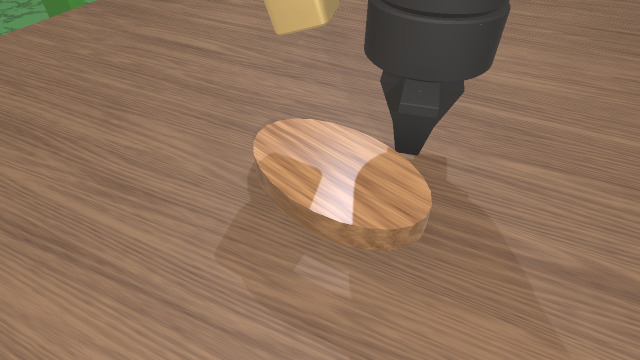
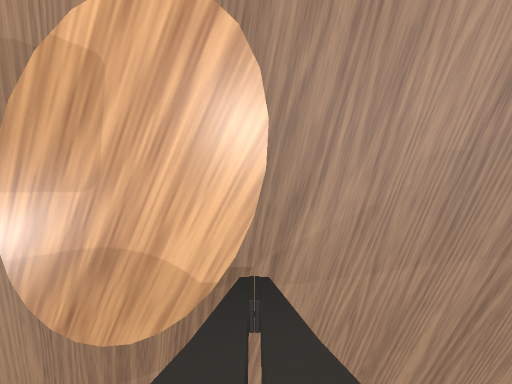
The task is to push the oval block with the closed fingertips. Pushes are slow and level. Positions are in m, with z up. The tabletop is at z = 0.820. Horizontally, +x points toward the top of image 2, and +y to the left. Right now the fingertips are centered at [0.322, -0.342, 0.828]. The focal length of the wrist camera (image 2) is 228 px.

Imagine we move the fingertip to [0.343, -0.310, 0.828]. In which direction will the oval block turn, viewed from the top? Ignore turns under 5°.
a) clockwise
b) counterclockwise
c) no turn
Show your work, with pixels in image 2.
The push goes from [254, 290] to [175, 248].
In image 2, it goes mostly left.
The center of mass is at [138, 198].
The push's line passes below the center of mass.
Pushing left, below the center of mass, turns it clockwise.
Answer: a

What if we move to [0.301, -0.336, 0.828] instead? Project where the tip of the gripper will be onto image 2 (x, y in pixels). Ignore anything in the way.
[242, 326]

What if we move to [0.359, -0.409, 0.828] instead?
[427, 209]
